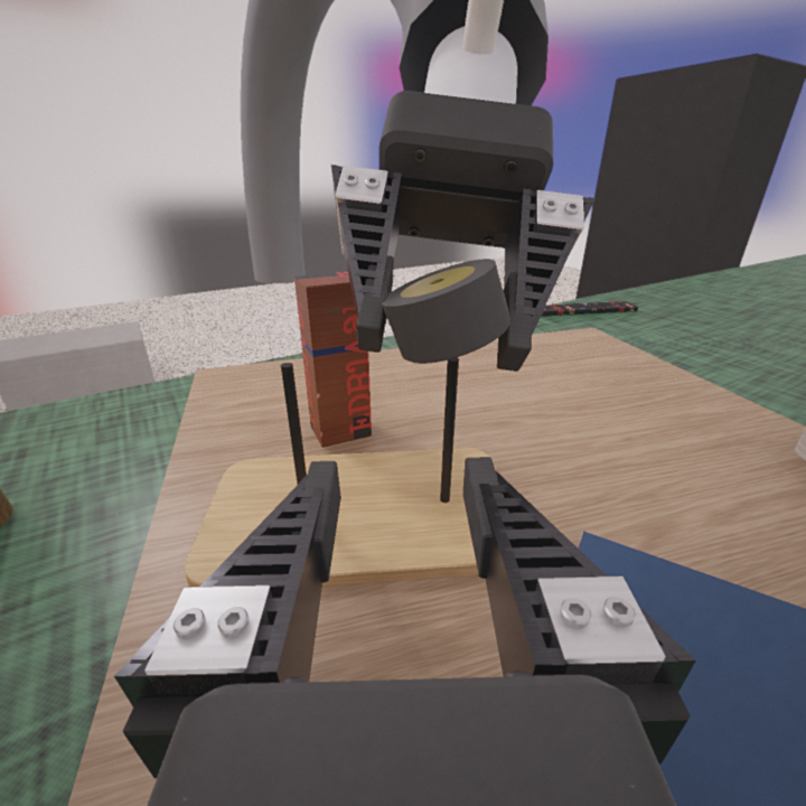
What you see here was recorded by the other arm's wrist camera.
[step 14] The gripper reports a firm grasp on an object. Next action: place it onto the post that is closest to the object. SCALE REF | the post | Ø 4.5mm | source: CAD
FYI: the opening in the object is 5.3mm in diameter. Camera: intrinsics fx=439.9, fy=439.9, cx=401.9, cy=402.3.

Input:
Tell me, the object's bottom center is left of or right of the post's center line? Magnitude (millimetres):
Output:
0 mm
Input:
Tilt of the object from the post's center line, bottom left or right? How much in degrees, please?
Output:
20.1° right
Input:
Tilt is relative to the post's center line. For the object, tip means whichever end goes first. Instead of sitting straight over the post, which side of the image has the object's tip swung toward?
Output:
Right
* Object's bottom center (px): (455, 337)
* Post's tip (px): (453, 359)
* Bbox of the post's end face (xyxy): [447, 356, 459, 361]
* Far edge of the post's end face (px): (453, 356)
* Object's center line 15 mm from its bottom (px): (442, 298)
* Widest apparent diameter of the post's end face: 12 px
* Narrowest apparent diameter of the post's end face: 5 px
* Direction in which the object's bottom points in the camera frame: [0.34, 0.85, 0.41]
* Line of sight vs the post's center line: 68.0°
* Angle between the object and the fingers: 56.8°
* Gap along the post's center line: 9 mm
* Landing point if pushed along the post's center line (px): (453, 360)
